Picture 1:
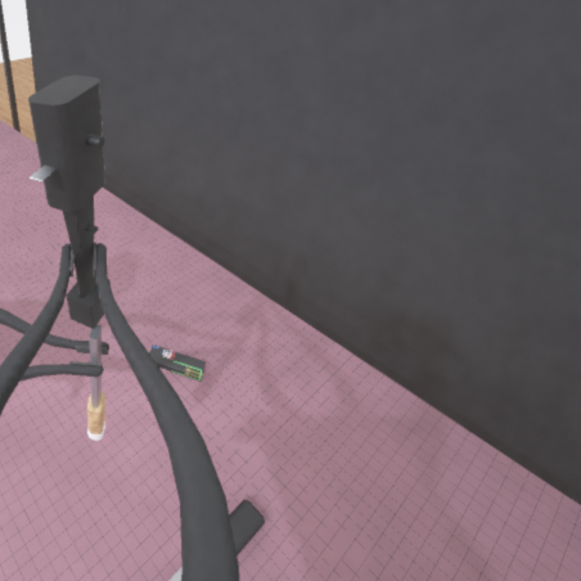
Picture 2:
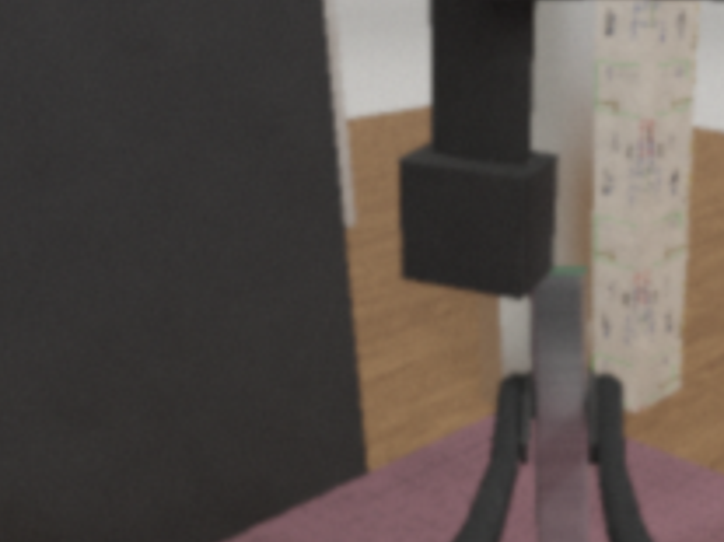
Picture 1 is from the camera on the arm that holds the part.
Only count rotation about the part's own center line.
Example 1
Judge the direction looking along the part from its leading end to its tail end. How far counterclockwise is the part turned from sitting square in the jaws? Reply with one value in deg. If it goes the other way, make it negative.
31

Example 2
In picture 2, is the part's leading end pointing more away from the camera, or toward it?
away

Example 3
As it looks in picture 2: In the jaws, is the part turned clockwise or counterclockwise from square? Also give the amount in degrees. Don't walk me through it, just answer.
clockwise, 31°
